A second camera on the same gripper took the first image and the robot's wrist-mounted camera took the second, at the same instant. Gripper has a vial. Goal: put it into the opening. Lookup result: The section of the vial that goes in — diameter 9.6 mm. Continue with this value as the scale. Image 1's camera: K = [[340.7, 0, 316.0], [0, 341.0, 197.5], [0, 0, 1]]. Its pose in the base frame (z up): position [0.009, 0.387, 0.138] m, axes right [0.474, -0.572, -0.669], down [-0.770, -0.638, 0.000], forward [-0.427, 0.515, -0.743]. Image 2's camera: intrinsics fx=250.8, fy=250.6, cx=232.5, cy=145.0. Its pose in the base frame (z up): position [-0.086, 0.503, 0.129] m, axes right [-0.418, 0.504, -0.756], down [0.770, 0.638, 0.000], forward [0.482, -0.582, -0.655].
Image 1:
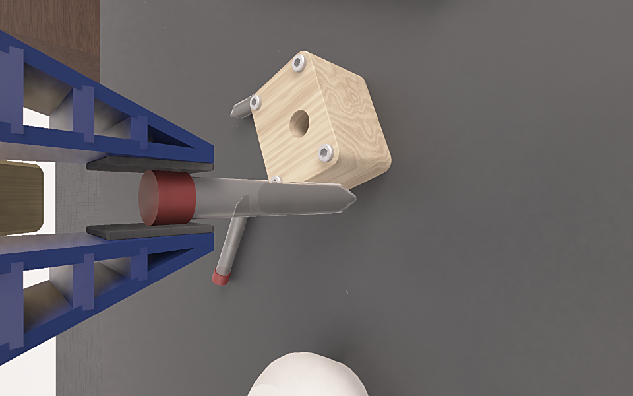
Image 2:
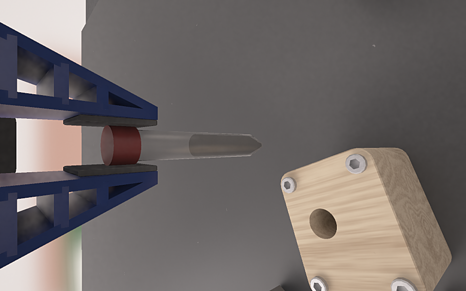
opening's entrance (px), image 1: (299, 124)
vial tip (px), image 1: (353, 198)
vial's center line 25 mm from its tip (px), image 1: (300, 198)
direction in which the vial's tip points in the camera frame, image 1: [0.70, 0.00, 0.71]
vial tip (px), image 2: (261, 145)
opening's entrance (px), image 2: (322, 223)
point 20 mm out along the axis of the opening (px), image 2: (291, 235)
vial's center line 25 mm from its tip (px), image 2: (220, 145)
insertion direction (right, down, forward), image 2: [0.76, 0.00, 0.65]
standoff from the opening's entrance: 2.9 mm
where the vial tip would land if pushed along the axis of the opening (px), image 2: (265, 145)
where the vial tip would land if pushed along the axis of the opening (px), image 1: (358, 198)

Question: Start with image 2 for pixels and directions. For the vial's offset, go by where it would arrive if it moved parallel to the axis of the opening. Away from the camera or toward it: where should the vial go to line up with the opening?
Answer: Toward it

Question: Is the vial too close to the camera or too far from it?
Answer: Too far

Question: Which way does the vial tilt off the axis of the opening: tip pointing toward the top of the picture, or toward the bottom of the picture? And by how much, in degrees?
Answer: up, 1°

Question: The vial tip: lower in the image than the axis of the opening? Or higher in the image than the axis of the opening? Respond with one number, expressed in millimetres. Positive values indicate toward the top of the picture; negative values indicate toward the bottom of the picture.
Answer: 36.3

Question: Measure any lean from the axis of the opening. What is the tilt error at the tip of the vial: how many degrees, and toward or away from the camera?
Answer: 3° away from the camera

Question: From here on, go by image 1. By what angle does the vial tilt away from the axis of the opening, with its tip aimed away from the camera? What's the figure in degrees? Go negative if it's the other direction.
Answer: -3
